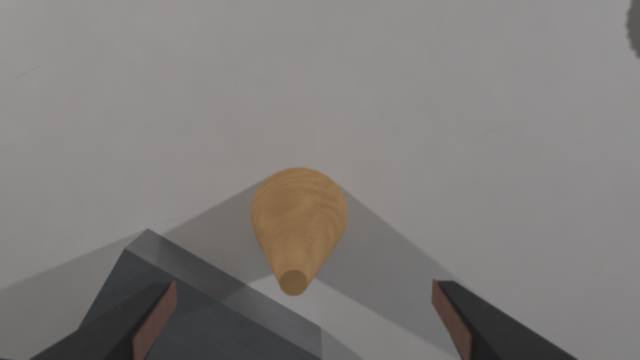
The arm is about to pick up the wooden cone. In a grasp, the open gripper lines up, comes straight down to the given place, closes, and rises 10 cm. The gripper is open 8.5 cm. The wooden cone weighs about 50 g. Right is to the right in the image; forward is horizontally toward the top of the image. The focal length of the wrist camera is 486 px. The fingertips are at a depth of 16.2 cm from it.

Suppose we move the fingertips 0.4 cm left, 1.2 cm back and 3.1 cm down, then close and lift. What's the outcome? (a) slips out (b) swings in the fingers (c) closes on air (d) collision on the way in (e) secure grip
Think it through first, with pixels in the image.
Open fingertips: (189, 287) and (402, 286)
Their height above the table: 7.2 cm
Way in: clear.
The fingers overlap it by 1.5 cm from their tips.
They meet a corner or a slope.
That's too steep for friction to hold.
Answer: a

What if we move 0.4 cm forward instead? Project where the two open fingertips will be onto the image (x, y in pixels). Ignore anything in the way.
(175, 281) and (432, 279)

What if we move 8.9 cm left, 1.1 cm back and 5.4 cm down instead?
(6, 267) and (200, 266)

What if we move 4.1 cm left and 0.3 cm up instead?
(44, 298) and (308, 296)

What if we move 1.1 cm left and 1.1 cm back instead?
(145, 323) and (397, 321)
